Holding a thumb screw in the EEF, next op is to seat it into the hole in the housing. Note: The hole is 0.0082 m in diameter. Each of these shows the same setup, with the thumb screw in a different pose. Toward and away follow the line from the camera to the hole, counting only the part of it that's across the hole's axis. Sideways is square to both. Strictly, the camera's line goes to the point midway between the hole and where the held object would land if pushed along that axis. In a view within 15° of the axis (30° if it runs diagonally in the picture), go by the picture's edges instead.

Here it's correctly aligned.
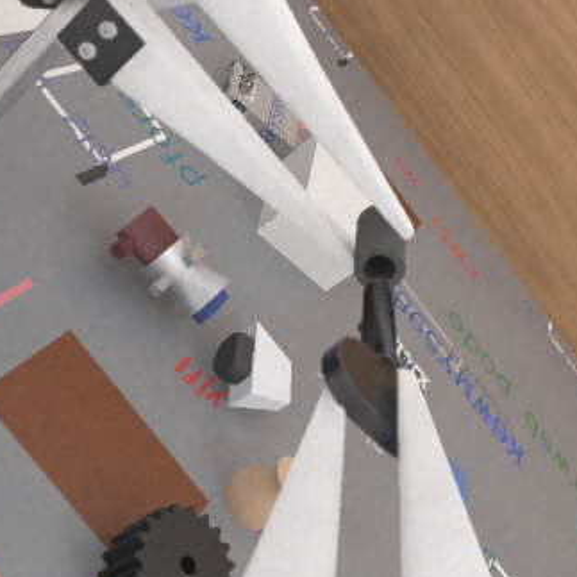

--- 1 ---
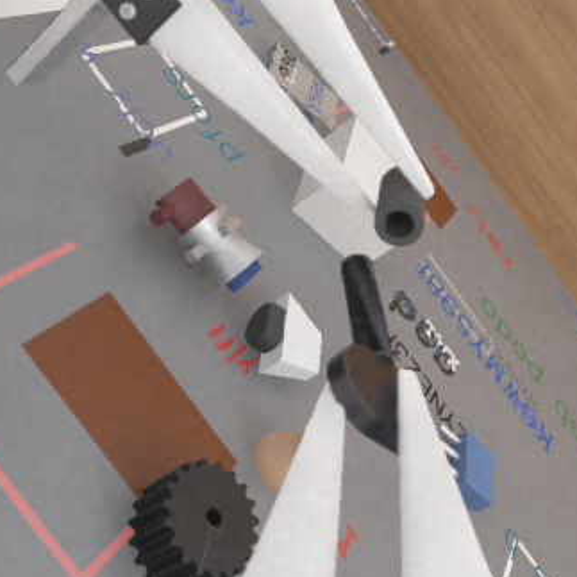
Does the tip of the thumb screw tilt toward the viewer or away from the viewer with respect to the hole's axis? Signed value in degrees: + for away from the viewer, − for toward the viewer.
-11
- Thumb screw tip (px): [356, 265]

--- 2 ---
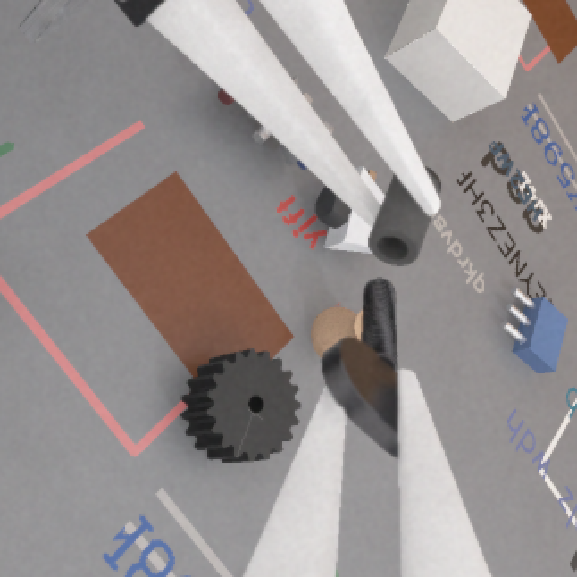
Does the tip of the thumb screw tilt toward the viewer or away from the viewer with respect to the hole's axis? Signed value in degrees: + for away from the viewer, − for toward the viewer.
22
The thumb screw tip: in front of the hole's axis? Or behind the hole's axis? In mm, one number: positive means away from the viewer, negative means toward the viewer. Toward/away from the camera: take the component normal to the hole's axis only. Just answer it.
2.1
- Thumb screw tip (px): [379, 291]

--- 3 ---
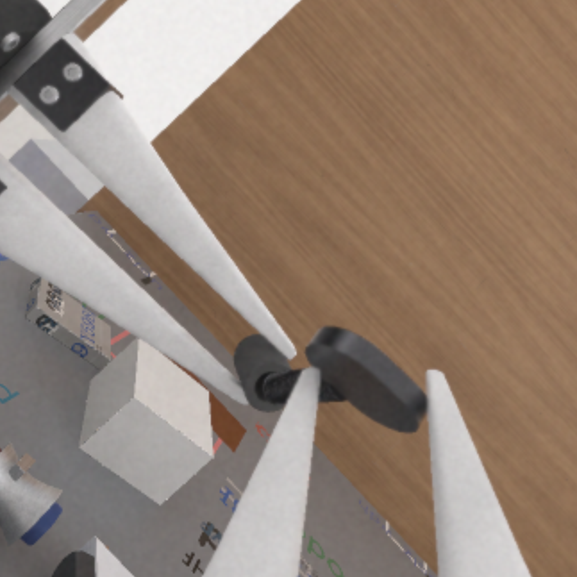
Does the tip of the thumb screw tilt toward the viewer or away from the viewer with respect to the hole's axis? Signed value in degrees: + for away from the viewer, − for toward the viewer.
12
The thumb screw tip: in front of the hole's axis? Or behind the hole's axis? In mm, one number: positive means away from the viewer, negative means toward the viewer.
-3.1
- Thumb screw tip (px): [277, 388]

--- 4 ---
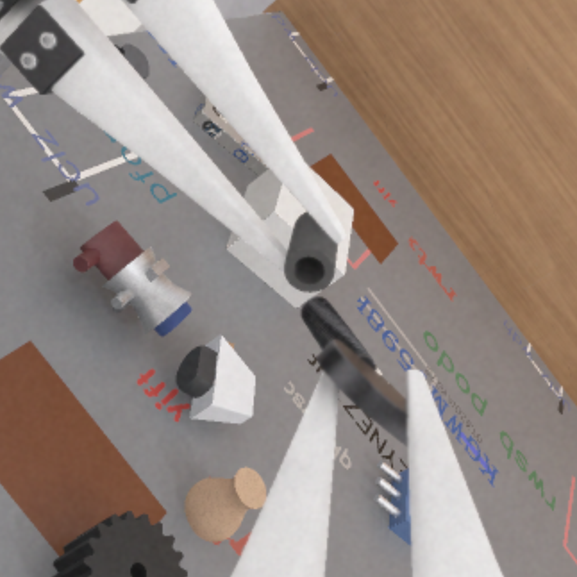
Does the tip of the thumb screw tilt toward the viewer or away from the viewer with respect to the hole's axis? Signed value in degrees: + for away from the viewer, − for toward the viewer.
8
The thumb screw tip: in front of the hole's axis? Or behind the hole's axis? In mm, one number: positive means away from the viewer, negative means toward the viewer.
0.4
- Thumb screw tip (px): [315, 310]

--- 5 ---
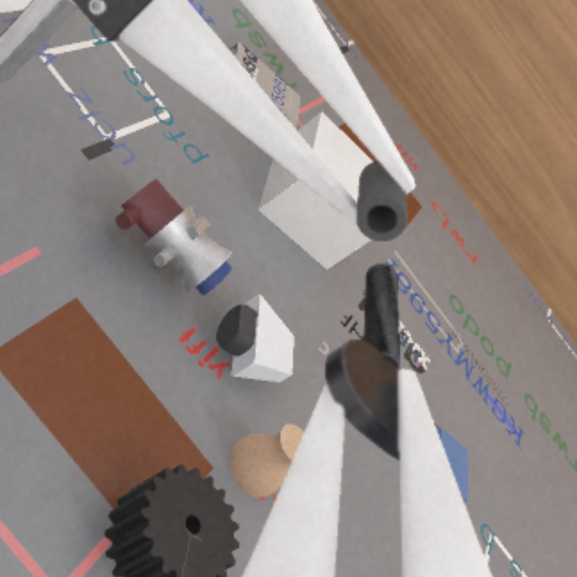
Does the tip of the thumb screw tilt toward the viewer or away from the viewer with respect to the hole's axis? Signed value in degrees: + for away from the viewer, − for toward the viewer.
-7
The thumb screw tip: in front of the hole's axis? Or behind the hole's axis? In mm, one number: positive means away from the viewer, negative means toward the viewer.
4.7
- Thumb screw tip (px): [381, 275]

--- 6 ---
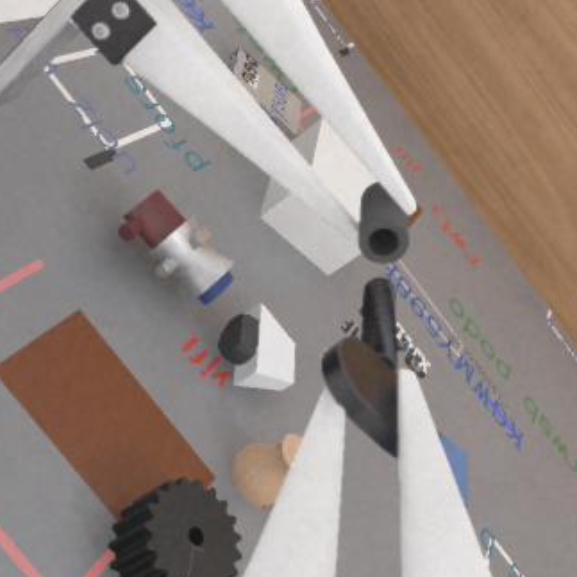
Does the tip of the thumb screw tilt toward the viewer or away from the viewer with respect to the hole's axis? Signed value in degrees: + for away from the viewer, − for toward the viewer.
0
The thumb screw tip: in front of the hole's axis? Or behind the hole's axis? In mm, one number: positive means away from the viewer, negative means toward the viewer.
2.4
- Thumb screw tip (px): [379, 290]

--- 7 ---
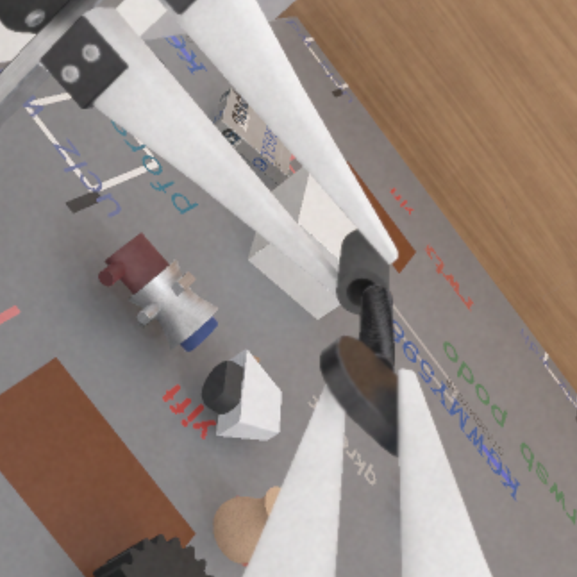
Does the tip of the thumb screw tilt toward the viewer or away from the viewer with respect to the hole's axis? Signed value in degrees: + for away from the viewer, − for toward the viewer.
1
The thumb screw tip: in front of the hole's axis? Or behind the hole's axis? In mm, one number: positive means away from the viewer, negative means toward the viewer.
-2.3
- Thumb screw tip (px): [376, 298]
